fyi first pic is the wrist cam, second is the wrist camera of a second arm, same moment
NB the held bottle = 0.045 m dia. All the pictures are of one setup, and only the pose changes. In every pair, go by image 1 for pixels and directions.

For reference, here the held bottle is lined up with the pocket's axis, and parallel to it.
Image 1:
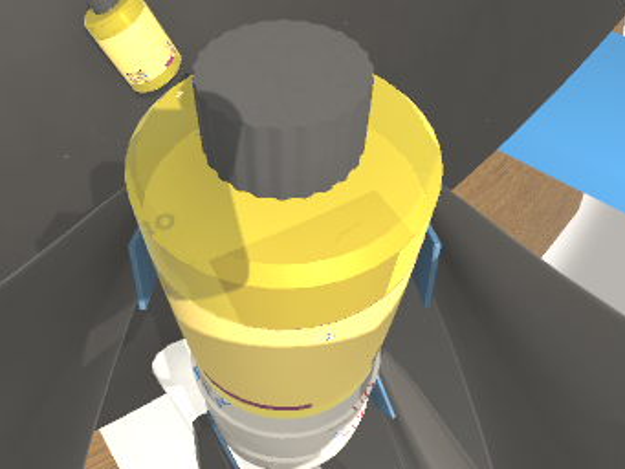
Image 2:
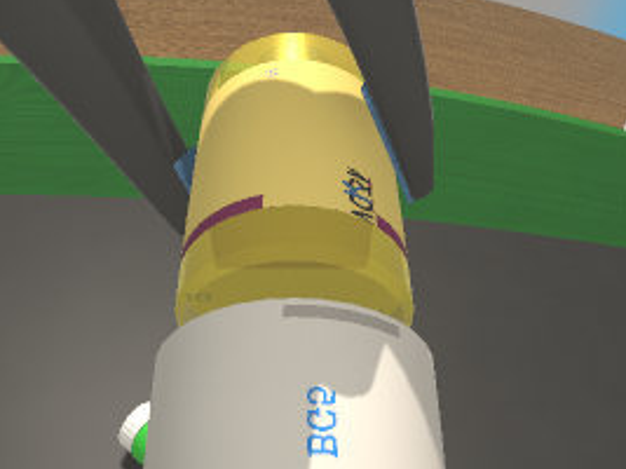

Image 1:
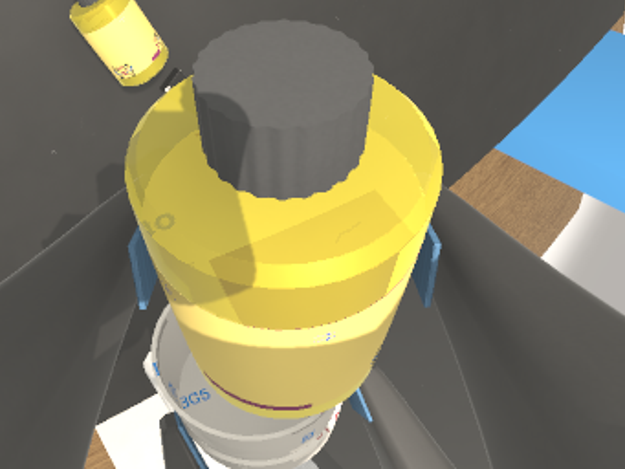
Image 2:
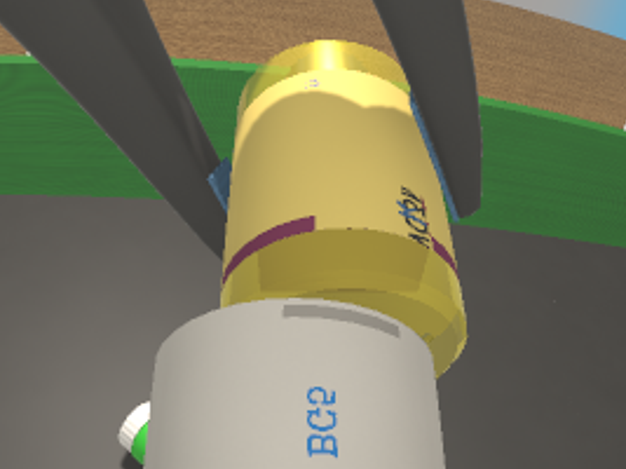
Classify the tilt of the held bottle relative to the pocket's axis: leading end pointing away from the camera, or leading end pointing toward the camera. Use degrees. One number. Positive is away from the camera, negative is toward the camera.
0.0

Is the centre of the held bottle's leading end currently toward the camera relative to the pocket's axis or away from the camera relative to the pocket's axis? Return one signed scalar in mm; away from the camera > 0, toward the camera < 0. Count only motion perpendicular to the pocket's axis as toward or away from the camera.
1.2
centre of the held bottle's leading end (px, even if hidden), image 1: (285, 335)
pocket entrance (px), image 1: (249, 347)
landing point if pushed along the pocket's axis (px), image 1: (285, 340)
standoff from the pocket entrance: 3.4 mm
